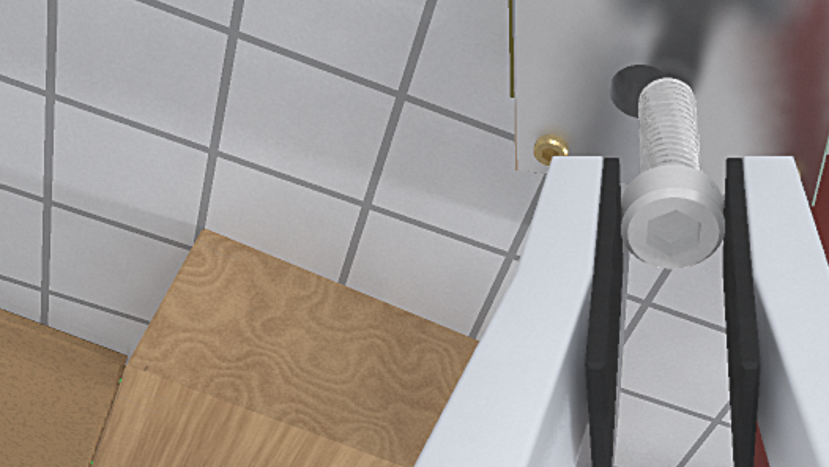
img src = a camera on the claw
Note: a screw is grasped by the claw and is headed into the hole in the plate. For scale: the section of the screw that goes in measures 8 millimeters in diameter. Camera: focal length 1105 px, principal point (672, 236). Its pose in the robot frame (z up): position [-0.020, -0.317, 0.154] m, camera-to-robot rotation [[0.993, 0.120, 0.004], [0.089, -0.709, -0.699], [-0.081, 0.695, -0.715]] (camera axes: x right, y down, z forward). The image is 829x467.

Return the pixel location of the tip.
(667, 101)
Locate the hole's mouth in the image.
(642, 92)
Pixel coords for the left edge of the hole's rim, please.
(609, 87)
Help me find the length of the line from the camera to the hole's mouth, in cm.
15.5 cm
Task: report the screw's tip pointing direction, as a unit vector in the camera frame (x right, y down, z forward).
[-0.03, -0.64, 0.77]
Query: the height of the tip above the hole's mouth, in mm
1.6
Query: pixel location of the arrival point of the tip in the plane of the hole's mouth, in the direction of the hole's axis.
(668, 94)
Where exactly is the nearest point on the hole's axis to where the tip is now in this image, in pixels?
(641, 99)
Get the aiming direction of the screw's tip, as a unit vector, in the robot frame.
[-0.10, -0.09, -0.99]
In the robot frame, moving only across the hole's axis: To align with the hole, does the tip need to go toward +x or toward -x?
-x
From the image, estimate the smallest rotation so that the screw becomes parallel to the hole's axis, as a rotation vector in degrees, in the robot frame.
[5, -6, 0]
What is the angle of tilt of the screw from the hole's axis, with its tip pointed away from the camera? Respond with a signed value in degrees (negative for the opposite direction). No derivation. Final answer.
5
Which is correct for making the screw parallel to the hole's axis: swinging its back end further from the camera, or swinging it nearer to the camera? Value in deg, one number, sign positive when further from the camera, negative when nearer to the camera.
5
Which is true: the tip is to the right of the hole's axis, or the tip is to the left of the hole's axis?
Right
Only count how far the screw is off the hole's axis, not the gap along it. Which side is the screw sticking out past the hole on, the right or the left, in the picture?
right
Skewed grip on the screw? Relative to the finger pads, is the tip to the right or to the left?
Left
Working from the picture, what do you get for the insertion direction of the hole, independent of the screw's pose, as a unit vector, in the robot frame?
[0.00, 0.00, -1.00]
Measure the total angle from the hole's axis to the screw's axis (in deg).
8
